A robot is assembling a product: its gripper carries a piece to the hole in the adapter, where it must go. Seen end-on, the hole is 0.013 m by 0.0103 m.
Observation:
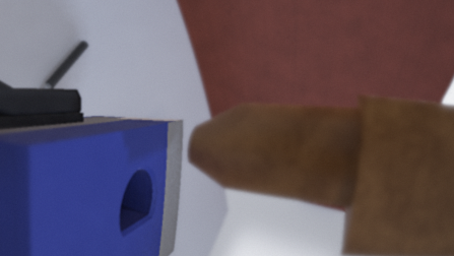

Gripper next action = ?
Swing the piece's rear end 3° toward the top of the picture and 6° to the far side, pivoting on its tip. Move the piece 1.02 cm toward the bottom of the picture and 1.01 cm to the far side. Then push it straight in.
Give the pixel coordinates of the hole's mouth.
(140,204)
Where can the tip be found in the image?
(197,146)
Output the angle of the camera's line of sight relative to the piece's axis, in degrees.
66°
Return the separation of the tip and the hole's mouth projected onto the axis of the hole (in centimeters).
1.23 cm
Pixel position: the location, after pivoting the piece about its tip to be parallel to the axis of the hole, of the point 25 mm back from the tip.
(376,155)
